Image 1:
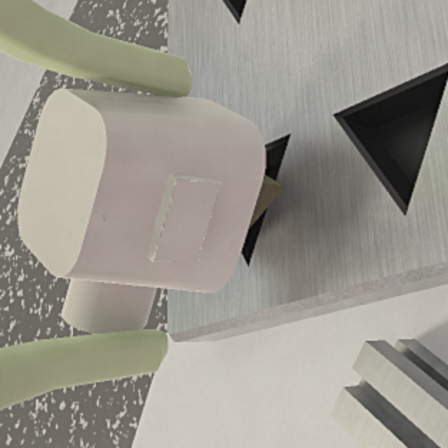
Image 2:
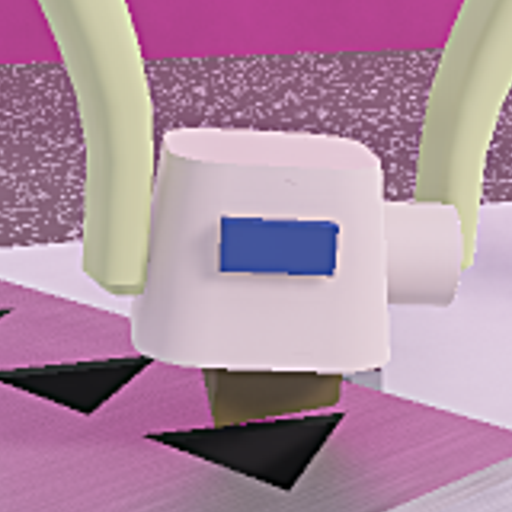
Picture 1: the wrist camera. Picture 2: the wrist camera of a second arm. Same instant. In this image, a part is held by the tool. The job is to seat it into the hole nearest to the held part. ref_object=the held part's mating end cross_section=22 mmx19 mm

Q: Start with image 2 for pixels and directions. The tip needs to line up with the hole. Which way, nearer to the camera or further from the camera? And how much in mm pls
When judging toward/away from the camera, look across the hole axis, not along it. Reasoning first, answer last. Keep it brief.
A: Image 2: tip at [251, 403], hole at [258, 444]
Image 1: tip at [248, 196], hole at [245, 190]
Let g be the gap along the axis, d the offset away from image 2's camera, and s the offset to the right in image 2
s ≈ -0.8 mm
In image 2 it looks 5.9 mm out along the axis: 0.93 g + 0.36 d = 5.9
In image 1 it looks -0.8 mm out along the axis: 0.79 g - 0.58 d + 0.19 s = -0.8
Solving: g = 3.9 mm, d = 6.4 mm
=> 6.4 mm nearer
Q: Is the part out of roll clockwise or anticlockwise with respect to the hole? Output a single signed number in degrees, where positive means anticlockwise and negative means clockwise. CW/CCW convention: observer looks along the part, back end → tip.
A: -37
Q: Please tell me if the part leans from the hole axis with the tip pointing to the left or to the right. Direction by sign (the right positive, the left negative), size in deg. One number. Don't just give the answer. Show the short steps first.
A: Tip at [251, 403]
30 mm back along its center line: [266, 196]
If it were straight, that would be at [242, 195]
The difference has a component of 23.8 px to the right
At about 7.32 px/mm, that's 23.8 / 7.32 = 3.3 mm
Its back end leans asin(3.3 / 30) = 6° that way, so its tip points to the left
=> -6
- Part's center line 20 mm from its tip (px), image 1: [157, 188]
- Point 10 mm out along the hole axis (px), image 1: [207, 181]
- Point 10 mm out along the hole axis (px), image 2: [255, 376]
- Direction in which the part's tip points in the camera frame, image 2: [-0.07, 0.96, 0.27]
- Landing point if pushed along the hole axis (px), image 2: [252, 428]
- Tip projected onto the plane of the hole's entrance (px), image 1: [262, 199]
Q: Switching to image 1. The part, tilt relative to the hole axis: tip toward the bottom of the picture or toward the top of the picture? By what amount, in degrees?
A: 6° up
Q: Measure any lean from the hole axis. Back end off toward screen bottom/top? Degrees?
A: Toward screen bottom, 6°
